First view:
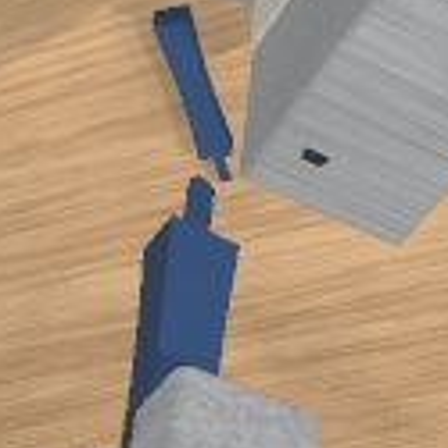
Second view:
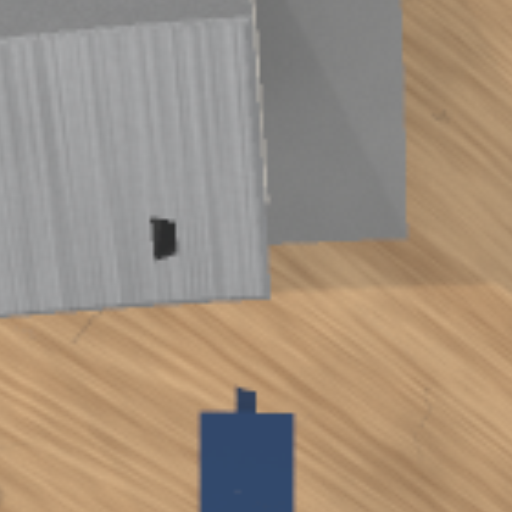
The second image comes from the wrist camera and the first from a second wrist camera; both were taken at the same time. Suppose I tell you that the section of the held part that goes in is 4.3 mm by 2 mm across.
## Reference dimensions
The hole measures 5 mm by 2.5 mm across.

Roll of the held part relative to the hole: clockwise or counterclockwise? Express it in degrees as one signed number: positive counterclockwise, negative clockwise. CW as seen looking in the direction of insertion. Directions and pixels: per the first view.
-4

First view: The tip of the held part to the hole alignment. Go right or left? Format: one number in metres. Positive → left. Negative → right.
-0.0172
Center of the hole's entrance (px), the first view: [314, 157]
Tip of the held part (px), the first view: [200, 179]
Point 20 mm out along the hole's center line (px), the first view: [311, 247]
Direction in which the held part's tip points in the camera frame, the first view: [0.00, -0.76, 0.65]
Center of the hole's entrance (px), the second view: [164, 238]
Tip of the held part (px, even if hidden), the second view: [245, 397]
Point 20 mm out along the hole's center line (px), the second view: [153, 309]
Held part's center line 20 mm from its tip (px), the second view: [246, 493]
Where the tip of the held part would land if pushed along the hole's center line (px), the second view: [244, 368]
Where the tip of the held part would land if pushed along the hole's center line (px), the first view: [204, 149]

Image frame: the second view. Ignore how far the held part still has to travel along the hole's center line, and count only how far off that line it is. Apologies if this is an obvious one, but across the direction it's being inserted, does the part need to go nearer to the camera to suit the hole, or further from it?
nearer

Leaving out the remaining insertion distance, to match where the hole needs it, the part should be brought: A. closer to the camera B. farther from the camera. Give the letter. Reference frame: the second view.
A
